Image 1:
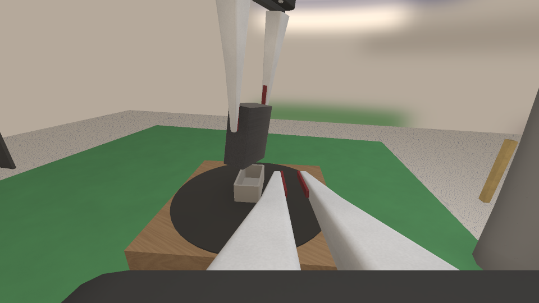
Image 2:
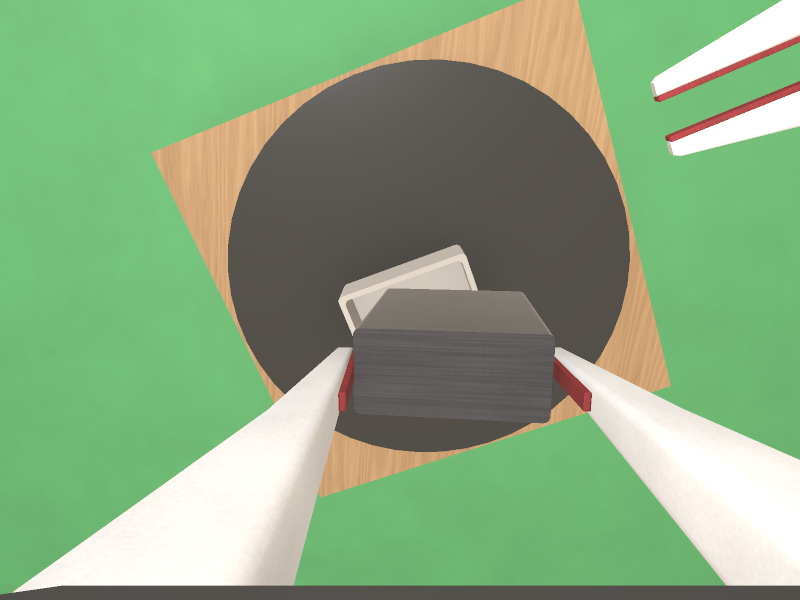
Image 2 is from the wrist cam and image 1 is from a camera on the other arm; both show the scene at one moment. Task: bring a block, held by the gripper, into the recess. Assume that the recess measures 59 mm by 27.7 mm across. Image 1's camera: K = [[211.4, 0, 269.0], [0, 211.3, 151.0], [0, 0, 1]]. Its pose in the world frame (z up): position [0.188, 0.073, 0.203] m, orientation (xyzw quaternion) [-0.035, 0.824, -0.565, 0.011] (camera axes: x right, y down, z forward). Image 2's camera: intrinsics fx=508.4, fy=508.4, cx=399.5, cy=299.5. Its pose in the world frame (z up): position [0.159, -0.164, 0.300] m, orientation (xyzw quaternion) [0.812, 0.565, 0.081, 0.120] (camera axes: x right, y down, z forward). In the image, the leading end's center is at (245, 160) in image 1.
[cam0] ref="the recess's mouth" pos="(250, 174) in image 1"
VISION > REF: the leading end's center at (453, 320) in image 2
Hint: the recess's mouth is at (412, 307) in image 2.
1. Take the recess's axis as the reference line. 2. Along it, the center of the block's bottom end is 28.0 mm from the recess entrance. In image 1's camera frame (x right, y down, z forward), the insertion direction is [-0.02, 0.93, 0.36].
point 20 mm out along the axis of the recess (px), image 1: (250, 160)
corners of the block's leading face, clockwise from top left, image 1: (222, 163), (247, 152), (264, 157), (242, 170)
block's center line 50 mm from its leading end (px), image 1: (250, 120)
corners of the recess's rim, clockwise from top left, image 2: (344, 301), (461, 259), (479, 312), (365, 352)
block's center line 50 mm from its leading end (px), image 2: (451, 356)
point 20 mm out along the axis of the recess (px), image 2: (412, 320)
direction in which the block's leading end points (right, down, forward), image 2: [0.11, -0.19, 0.97]
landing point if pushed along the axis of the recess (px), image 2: (447, 301)
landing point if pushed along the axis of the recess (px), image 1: (245, 179)
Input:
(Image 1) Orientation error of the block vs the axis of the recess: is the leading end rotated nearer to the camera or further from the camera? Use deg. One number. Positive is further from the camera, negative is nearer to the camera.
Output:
-3
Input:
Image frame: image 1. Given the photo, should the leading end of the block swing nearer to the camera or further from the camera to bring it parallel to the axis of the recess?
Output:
further
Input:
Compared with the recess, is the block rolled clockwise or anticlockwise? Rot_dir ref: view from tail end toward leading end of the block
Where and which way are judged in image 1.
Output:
clockwise
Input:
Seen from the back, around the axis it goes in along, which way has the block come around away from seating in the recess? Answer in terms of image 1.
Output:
Clockwise
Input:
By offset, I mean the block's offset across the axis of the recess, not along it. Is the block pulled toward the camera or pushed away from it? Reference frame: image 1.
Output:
pulled
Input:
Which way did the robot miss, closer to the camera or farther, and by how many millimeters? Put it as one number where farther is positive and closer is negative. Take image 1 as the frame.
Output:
-16.0 mm
